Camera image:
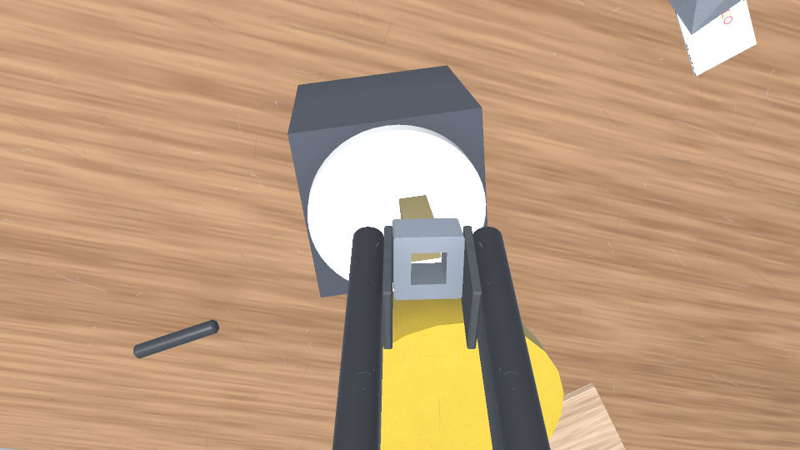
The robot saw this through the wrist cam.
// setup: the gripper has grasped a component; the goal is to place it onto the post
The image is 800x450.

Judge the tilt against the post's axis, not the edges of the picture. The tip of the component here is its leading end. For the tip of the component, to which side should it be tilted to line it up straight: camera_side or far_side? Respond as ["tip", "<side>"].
["tip", "camera_side"]
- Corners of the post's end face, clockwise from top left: (407, 235), (438, 230), (441, 257), (410, 262)

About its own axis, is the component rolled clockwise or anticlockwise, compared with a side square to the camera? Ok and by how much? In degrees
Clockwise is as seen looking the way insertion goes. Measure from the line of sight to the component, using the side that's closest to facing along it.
10° clockwise
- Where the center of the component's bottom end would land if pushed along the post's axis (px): (424, 246)

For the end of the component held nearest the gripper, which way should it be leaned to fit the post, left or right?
right
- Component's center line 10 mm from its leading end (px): (427, 264)
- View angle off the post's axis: 30°
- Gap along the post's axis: 1 mm
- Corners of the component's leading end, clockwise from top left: (392, 218), (458, 217), (456, 276), (392, 277)
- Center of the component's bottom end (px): (424, 248)

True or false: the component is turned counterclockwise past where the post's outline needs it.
False

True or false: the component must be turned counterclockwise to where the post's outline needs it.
True
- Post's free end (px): (424, 246)
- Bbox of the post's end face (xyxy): [407, 230, 441, 262]
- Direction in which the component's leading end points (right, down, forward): [-0.05, -0.39, 0.92]
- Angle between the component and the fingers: 14°
